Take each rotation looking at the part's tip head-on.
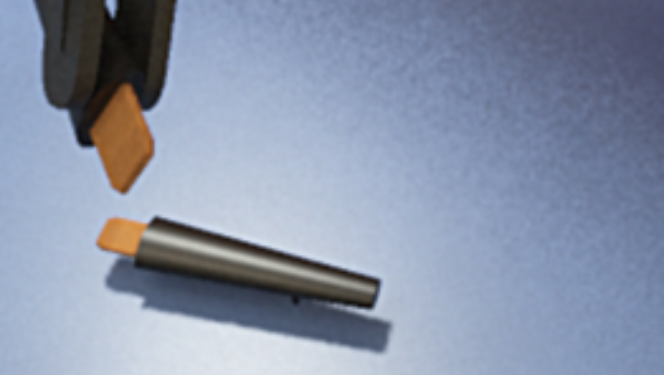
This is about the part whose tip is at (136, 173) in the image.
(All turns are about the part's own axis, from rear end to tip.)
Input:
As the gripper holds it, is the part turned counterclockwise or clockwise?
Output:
clockwise
